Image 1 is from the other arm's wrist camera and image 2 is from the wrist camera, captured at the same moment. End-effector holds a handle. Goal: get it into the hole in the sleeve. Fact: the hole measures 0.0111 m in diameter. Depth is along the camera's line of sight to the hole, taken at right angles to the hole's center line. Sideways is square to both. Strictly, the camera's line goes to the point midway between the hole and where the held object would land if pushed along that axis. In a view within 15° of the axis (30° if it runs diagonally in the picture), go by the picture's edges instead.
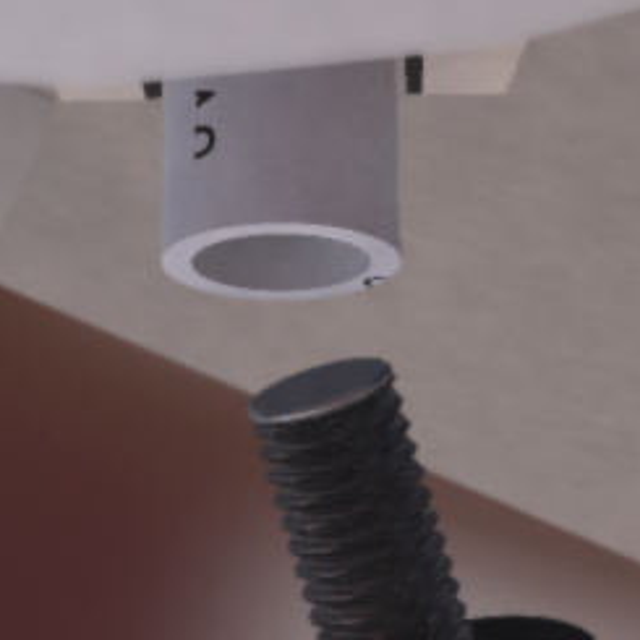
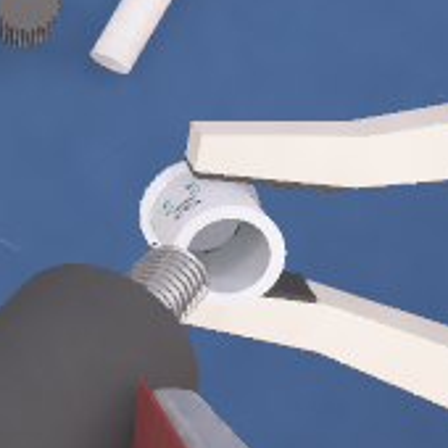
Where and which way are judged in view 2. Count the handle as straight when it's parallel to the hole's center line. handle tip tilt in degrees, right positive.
33
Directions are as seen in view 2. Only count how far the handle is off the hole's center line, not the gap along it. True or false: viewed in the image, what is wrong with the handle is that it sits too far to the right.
False
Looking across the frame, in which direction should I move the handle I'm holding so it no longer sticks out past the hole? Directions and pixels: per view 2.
To the right.
